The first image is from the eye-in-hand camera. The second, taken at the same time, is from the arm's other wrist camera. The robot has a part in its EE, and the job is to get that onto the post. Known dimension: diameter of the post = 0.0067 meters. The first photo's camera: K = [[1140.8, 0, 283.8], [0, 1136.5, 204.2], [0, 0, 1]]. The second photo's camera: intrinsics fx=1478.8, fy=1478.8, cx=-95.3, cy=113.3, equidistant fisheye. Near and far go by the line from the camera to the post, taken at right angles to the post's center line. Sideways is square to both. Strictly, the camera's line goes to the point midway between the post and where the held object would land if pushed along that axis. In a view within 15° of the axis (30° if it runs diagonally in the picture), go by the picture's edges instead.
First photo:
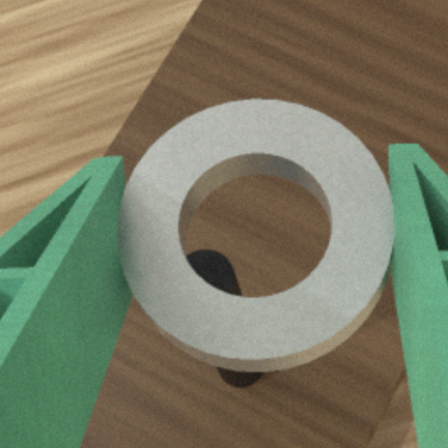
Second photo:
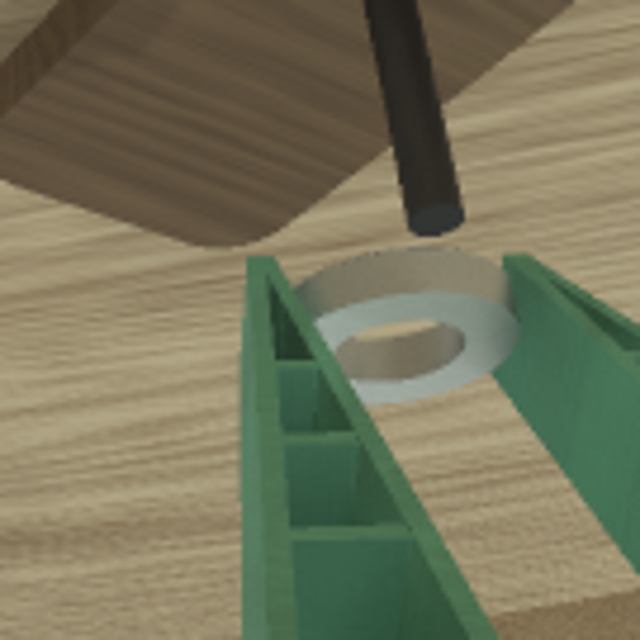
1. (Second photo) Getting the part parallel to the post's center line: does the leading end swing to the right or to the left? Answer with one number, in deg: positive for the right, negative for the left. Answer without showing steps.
-0.5
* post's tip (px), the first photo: (204, 278)
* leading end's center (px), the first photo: (259, 242)
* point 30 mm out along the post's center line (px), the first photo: (160, 178)
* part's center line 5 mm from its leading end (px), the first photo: (255, 224)
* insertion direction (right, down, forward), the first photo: [0.05, 0.34, 0.94]
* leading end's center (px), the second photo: (392, 308)
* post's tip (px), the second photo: (436, 221)
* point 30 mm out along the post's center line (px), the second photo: (479, 469)
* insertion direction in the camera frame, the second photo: [0.03, -0.80, 0.61]
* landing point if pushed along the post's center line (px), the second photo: (378, 223)
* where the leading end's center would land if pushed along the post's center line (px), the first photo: (266, 273)
